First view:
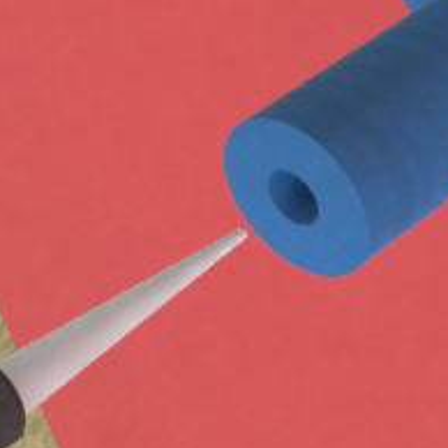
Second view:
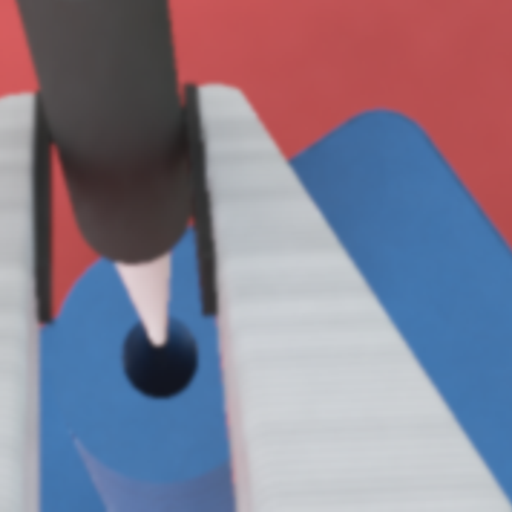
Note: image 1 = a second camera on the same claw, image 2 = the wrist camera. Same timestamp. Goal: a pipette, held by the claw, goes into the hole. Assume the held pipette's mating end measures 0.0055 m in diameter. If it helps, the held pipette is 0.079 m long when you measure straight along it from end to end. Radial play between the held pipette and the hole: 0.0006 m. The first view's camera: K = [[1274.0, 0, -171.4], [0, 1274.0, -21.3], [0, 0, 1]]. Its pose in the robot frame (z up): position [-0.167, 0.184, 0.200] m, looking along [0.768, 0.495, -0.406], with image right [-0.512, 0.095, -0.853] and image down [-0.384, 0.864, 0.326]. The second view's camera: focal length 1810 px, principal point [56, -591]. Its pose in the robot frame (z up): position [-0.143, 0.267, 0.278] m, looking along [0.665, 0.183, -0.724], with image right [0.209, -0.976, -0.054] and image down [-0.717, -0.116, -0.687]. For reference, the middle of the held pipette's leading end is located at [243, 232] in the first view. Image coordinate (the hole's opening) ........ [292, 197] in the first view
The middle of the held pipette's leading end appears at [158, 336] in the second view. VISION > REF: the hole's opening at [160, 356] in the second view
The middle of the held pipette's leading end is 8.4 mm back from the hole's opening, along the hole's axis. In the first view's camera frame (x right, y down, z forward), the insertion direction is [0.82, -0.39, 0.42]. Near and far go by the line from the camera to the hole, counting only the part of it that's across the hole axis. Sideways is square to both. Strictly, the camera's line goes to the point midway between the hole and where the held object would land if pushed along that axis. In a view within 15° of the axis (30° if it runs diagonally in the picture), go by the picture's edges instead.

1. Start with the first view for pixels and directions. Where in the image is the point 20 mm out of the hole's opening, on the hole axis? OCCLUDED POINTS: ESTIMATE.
[161, 288]

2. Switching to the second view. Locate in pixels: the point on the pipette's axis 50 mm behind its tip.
[116, 117]

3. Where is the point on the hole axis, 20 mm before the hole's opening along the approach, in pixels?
[140, 287]

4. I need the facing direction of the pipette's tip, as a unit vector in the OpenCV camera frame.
[0.10, 0.65, 0.75]

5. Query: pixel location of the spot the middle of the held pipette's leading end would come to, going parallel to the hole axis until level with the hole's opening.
[166, 363]

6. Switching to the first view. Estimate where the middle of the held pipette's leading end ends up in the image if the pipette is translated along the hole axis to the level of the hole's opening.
[296, 195]

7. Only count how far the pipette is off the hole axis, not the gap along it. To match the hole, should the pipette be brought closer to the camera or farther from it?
Farther

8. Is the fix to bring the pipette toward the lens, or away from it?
Away from the lens, 0.8 mm.

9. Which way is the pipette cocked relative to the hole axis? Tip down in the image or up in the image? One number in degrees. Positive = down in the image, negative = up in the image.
1

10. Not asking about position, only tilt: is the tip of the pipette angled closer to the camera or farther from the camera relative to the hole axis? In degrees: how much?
Farther, 1°

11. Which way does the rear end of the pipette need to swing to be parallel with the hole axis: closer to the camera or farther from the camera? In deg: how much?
Farther, 1°
